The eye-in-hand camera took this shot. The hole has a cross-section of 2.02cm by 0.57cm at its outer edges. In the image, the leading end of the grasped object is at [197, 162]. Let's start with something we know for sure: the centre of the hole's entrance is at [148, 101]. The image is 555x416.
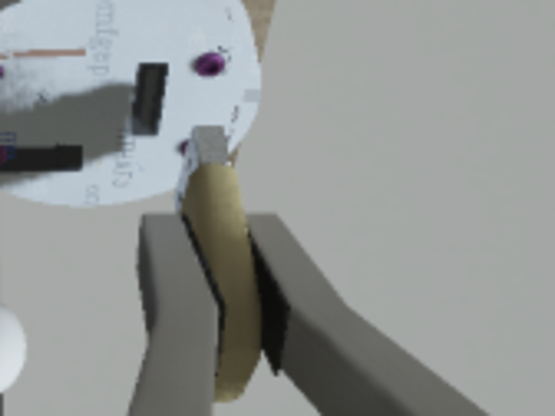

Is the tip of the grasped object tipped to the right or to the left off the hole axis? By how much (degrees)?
0.0 degrees

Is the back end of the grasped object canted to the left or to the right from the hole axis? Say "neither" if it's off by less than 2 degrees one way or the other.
neither

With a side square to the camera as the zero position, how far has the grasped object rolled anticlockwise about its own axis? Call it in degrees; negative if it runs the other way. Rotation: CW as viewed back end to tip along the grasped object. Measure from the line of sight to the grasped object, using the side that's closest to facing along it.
-15.4
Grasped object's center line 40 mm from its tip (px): [228, 366]
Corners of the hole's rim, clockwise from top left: [137, 62], [169, 61], [158, 136], [128, 137]
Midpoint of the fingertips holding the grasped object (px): [207, 244]
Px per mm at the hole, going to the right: 5.5
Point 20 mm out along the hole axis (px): [158, 187]

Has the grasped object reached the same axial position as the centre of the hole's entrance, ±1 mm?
No
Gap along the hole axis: 15 mm
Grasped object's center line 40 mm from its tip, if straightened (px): [228, 366]
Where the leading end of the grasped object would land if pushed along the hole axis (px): [187, 97]
